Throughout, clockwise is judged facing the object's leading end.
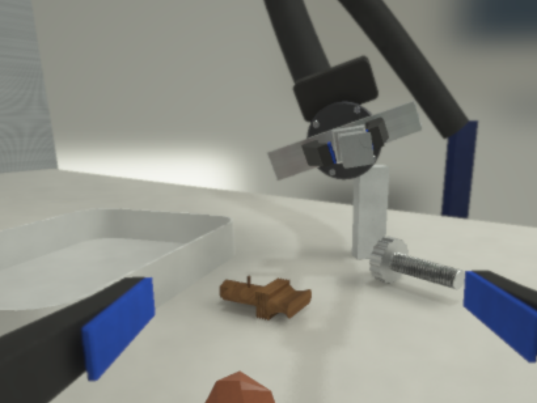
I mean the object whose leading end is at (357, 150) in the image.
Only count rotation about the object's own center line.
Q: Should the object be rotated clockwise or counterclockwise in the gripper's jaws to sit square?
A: Counterclockwise
